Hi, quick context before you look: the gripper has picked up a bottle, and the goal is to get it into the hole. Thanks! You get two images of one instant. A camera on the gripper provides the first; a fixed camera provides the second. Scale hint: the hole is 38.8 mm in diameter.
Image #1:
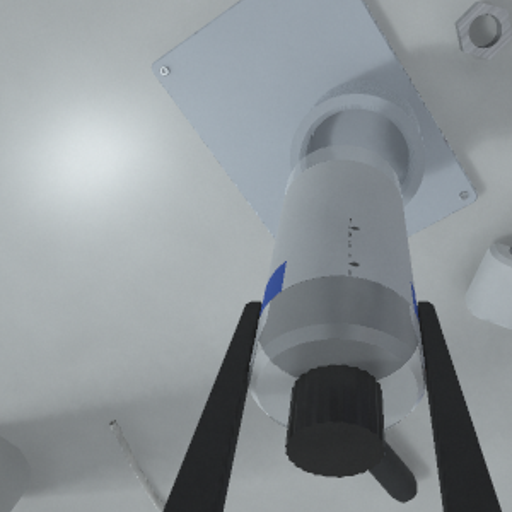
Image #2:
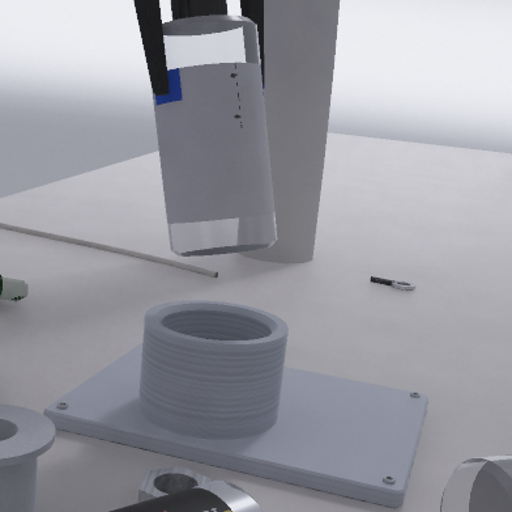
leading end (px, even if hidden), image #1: [343, 191]
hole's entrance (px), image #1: [357, 161]
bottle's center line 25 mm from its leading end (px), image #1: [342, 240]
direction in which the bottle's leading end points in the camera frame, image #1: [0.00, -0.54, 0.84]
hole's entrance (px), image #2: [216, 320]
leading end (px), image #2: [224, 250]
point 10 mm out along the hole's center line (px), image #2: [219, 293]
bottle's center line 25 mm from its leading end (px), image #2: [216, 176]
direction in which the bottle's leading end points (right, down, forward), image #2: [0.10, 0.98, 0.15]
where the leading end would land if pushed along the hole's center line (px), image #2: [218, 317]
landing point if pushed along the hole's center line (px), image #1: [349, 168]

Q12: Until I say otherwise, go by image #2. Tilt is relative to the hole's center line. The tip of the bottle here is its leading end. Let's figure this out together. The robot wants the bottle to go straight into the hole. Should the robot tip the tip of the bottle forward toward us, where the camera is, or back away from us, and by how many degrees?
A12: Back away from us, 7.6 degrees.

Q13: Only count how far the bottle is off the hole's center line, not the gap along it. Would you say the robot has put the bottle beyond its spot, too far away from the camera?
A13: Yes

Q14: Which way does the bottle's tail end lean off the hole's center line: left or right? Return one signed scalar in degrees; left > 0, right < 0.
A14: 11.6

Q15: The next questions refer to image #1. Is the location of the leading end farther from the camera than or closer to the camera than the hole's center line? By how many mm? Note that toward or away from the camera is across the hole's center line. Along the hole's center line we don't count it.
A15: 3.3 mm farther

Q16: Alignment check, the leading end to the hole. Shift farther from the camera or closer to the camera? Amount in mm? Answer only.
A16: 3.3 mm closer
